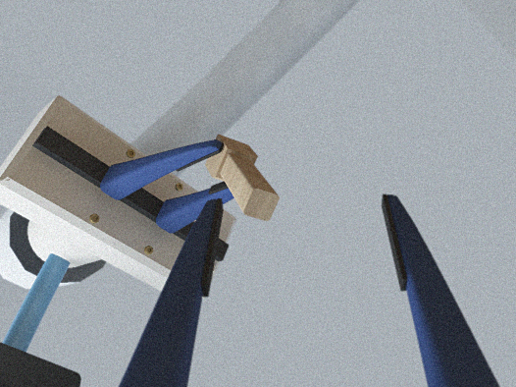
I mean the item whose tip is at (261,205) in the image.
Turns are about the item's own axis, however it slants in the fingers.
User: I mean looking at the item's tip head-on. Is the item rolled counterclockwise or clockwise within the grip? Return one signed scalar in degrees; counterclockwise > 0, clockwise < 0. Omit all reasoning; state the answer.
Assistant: 18

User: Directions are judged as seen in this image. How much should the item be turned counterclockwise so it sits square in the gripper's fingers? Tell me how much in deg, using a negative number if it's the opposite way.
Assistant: -18

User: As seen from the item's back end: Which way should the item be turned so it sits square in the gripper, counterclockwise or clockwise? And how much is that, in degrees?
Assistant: 18° counterclockwise
